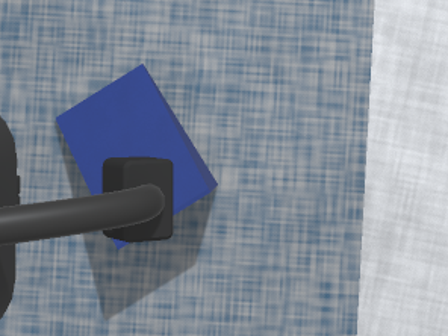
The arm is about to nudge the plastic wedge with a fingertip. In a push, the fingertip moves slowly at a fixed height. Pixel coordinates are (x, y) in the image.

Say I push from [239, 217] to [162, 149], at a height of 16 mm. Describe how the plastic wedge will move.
It slides, and turns counterclockwise by about 40° (seen from above).
